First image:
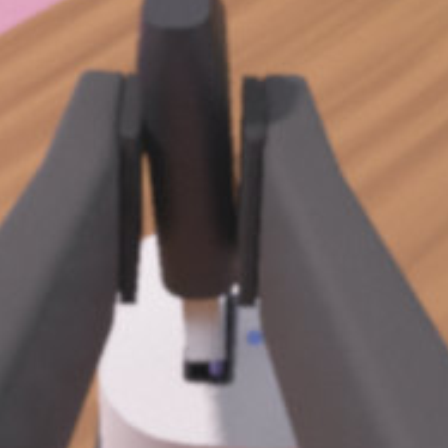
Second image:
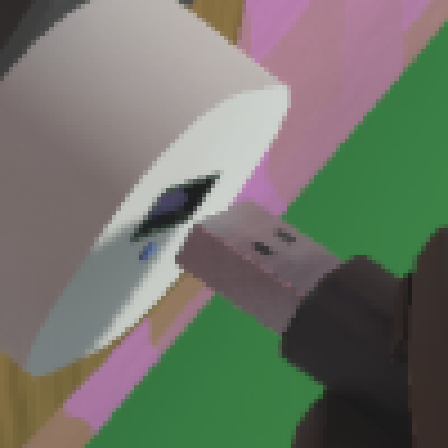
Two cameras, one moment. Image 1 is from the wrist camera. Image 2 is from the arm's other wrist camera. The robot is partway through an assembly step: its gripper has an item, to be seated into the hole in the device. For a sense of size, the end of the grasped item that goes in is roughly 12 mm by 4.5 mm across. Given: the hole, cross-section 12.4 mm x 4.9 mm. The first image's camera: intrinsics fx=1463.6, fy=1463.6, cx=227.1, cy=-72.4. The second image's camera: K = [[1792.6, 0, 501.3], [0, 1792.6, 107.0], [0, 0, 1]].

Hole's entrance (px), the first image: (211, 336)
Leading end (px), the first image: (206, 318)
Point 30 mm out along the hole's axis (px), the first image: (218, 163)
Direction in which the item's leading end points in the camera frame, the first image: [0.05, 0.79, 0.61]
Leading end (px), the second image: (211, 228)
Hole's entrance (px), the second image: (176, 206)
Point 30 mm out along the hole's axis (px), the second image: (435, 412)
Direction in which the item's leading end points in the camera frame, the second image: [-0.83, -0.54, 0.15]
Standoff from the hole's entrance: 4.0 mm
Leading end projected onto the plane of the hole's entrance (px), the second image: (177, 201)
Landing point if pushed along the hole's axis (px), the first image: (205, 339)
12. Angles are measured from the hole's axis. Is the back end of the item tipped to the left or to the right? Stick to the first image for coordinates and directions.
left
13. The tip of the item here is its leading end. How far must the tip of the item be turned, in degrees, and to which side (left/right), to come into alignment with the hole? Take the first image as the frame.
5 degrees, left
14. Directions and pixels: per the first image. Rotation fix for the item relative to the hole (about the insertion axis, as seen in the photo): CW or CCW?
CW
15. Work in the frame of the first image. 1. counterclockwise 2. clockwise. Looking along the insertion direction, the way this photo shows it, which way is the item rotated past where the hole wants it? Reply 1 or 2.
1
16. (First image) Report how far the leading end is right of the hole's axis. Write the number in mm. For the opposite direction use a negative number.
-0.6
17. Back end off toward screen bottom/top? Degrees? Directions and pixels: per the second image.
Toward screen top, 4°
